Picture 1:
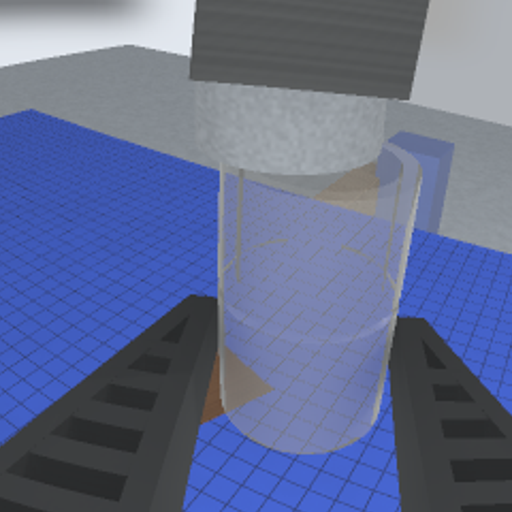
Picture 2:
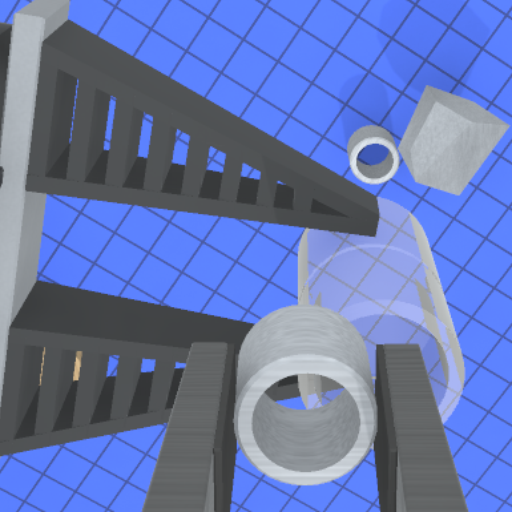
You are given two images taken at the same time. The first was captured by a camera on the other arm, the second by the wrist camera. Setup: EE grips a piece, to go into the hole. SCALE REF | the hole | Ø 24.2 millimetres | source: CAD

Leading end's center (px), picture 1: (288, 139)
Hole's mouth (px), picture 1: (322, 156)
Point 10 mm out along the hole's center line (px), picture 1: (330, 91)
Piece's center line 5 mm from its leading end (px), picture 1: (290, 98)
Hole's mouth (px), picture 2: (381, 376)
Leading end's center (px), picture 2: (303, 365)
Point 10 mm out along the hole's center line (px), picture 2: (386, 409)
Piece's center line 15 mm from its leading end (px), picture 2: (305, 415)
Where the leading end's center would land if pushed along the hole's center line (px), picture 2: (303, 342)
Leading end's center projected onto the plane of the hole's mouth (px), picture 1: (283, 195)
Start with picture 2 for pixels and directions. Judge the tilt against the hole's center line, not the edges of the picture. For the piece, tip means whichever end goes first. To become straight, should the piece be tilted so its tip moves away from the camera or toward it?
It should be tilted so its tip moves toward the camera.
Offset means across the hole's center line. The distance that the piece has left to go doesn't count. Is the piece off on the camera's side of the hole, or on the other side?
the camera's side
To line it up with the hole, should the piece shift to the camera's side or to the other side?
the other side
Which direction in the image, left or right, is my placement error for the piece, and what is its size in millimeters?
Left, 13.4 mm
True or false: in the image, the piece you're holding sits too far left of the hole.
True
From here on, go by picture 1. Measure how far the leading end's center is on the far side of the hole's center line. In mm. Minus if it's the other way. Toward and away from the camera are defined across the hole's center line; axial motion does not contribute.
-14.7
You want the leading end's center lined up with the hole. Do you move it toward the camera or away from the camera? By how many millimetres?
Away, 14.7 mm
